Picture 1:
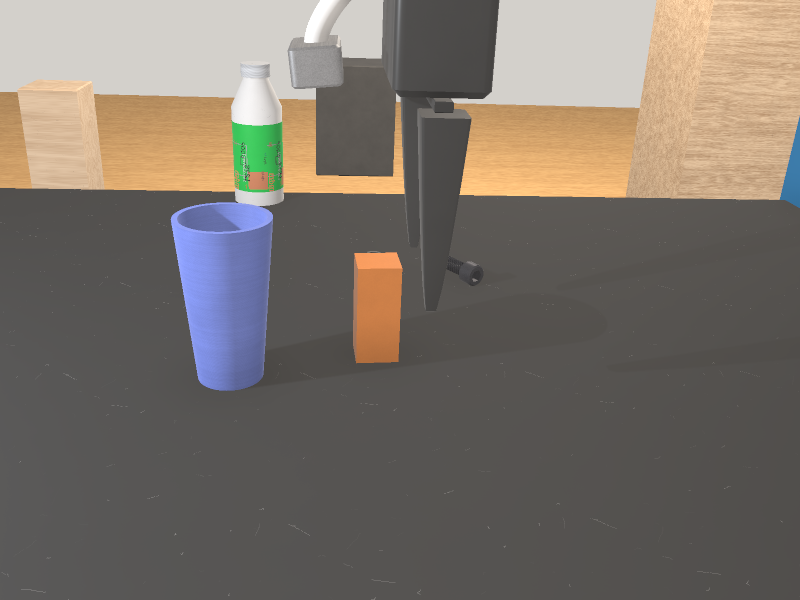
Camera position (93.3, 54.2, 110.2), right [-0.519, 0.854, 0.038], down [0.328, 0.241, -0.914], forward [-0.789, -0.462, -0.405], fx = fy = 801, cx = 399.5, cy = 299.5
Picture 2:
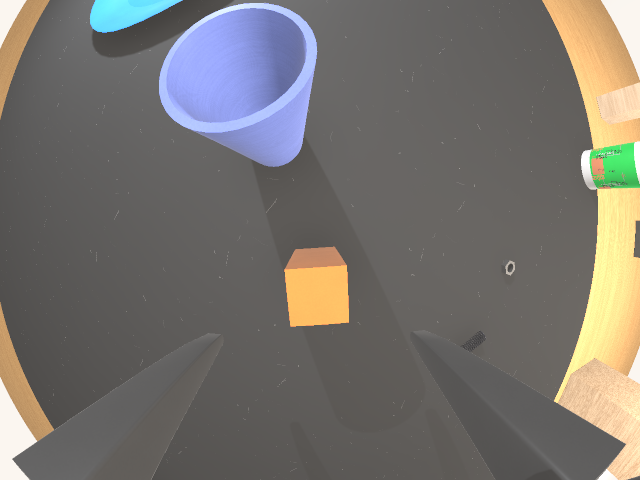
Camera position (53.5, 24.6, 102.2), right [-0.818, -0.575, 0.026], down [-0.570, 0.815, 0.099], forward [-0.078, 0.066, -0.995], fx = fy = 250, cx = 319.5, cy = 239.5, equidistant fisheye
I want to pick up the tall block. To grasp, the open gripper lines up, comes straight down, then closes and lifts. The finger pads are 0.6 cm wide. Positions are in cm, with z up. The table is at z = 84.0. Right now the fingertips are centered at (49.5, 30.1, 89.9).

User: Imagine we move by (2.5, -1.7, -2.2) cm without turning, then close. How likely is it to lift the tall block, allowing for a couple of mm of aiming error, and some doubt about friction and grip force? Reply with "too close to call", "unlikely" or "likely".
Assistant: likely

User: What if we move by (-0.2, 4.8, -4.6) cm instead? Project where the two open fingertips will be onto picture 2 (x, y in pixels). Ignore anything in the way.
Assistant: (218, 353) and (351, 356)

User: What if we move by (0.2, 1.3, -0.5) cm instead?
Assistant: (214, 347) and (391, 347)
